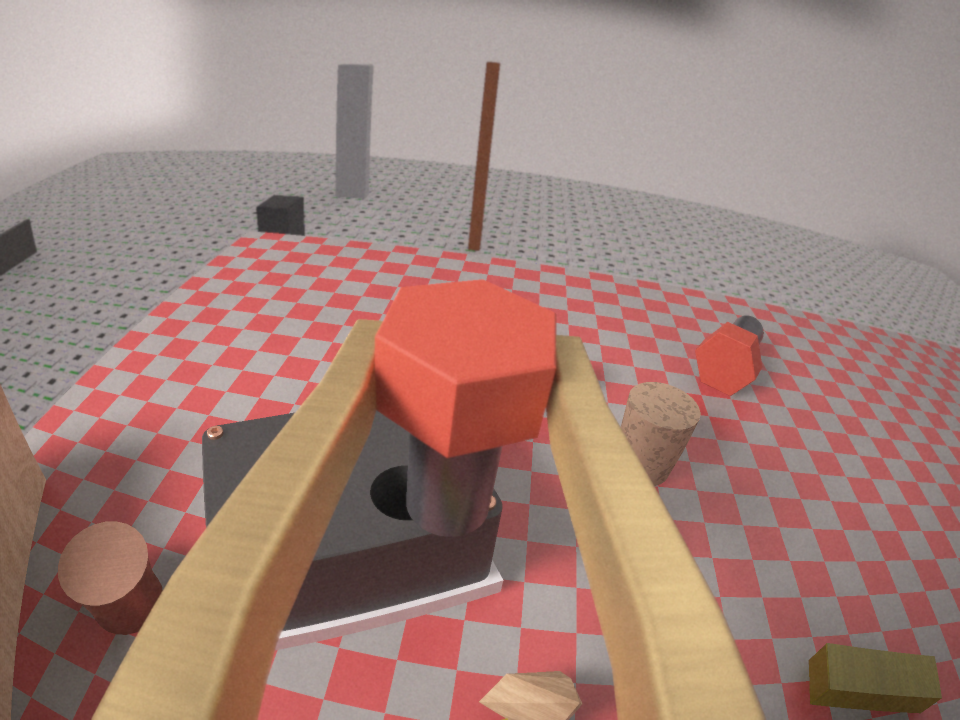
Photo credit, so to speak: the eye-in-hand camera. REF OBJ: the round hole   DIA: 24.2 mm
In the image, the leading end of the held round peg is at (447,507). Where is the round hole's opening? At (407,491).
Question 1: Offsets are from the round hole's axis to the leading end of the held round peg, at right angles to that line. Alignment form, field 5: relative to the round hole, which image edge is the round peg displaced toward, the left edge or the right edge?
Right edge

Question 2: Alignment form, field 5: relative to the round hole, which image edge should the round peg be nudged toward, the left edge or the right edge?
Left edge

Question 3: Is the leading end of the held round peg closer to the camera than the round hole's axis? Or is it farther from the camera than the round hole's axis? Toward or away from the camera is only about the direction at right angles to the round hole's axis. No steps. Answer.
Closer

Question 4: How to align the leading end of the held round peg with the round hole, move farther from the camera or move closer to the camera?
Farther

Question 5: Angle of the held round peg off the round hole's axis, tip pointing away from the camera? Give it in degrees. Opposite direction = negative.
2

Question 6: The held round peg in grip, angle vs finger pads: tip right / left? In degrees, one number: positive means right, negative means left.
-3
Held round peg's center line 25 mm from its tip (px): (455,447)
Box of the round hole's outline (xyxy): [370, 465, 444, 520]
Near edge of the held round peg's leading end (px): (446,534)
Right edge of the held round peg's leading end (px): (481,509)
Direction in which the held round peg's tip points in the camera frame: [-0.12, 0.80, 0.58]
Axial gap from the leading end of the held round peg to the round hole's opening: 11.0 mm
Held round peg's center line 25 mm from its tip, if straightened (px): (452,445)
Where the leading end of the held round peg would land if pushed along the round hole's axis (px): (445,530)
